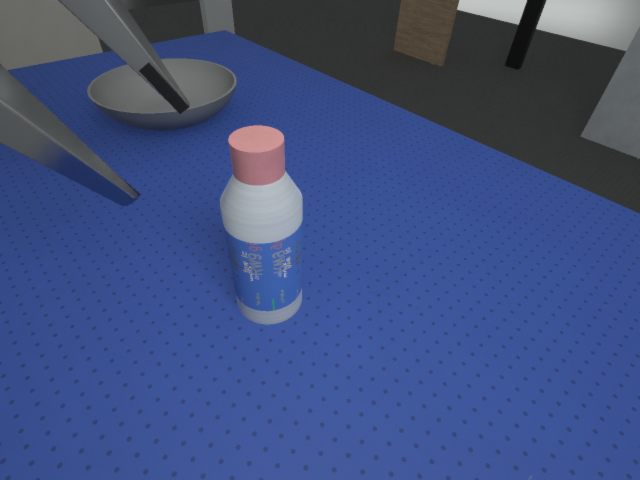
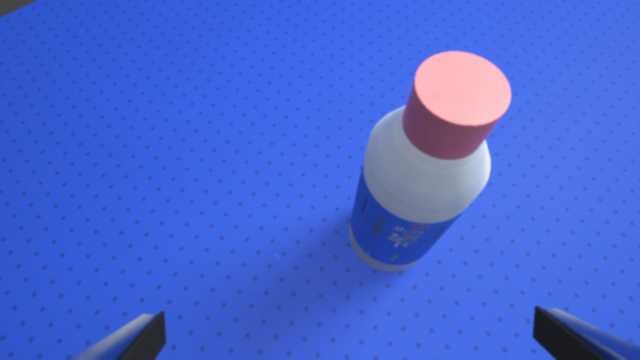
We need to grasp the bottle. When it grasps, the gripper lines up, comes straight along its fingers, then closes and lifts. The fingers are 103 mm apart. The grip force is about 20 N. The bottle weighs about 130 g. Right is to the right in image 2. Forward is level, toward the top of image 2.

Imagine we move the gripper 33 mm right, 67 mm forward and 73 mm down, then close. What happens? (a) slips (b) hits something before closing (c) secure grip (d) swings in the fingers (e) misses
c

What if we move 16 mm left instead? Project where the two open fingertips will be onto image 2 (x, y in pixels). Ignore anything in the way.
(107, 326) and (476, 321)

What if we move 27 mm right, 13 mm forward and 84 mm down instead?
(284, 319) and (493, 316)
